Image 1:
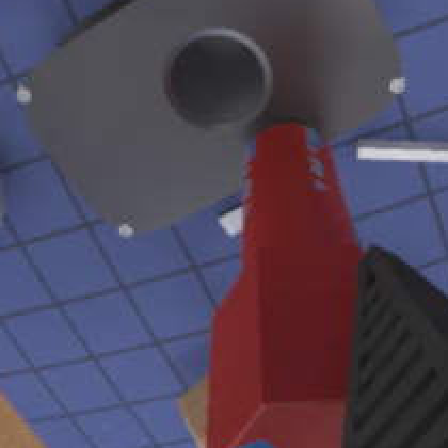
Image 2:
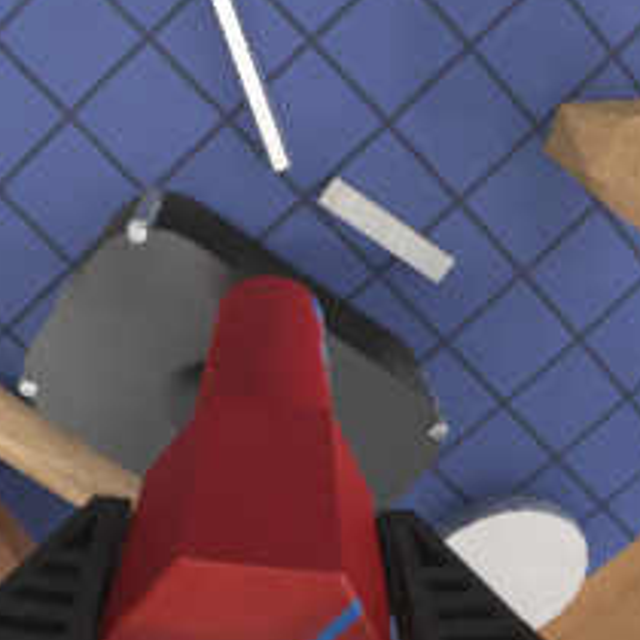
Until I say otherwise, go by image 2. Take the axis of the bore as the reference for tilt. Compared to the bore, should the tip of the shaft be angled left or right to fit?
Left.

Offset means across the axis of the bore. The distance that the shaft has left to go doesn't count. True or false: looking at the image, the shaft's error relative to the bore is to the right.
True

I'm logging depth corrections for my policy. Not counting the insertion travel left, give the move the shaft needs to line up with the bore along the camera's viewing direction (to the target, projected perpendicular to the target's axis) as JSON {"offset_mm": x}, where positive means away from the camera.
{"offset_mm": 26}

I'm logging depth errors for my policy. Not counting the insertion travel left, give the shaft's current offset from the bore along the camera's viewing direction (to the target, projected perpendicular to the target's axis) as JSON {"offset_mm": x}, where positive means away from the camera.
{"offset_mm": -26}
